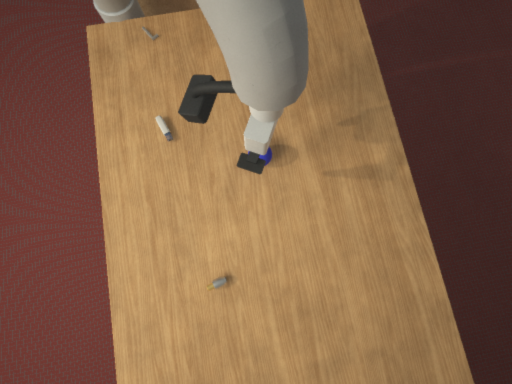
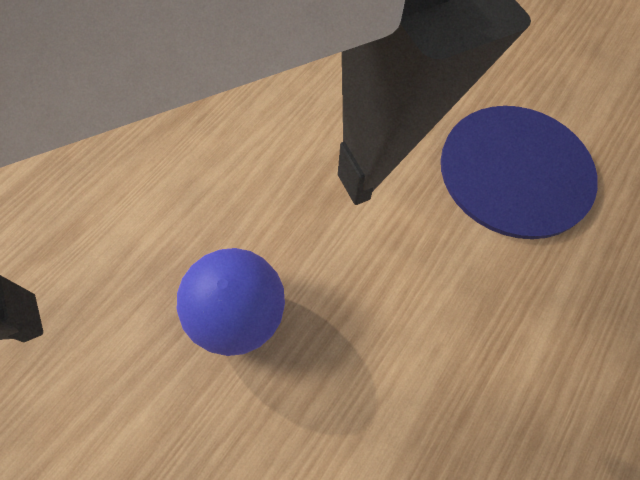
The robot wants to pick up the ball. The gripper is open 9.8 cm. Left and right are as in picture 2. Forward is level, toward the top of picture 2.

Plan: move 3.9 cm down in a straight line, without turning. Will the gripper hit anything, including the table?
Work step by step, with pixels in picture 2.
Path of the gripper's tip: (202, 247) to (224, 287)
Height above the table: 9.2 cm to 5.3 cm
Nothing is in the way.
Answer: No.
